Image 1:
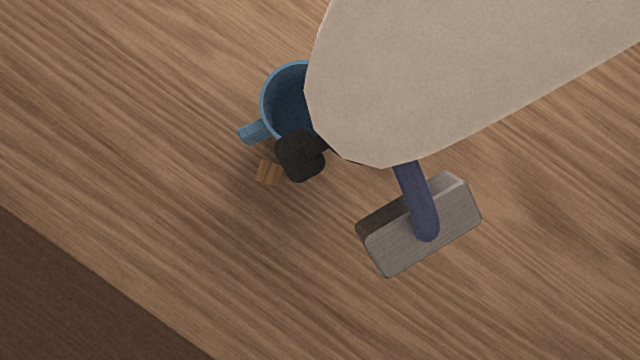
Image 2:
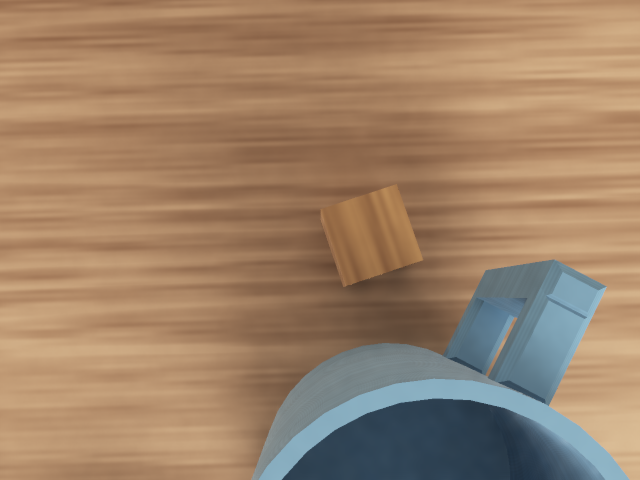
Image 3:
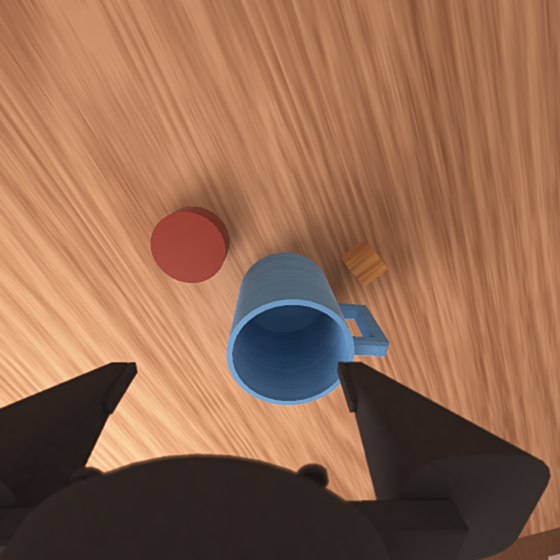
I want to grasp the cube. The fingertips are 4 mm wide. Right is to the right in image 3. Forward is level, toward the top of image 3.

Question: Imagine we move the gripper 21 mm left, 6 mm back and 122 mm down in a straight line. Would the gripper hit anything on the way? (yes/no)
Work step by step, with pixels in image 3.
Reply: Path of the gripper's tip: [238, 366] to [225, 262]
Height above the table: 160 mm to 38 mm
After 86 mm, a finger hits the mug at [292, 300].
Answer: yes
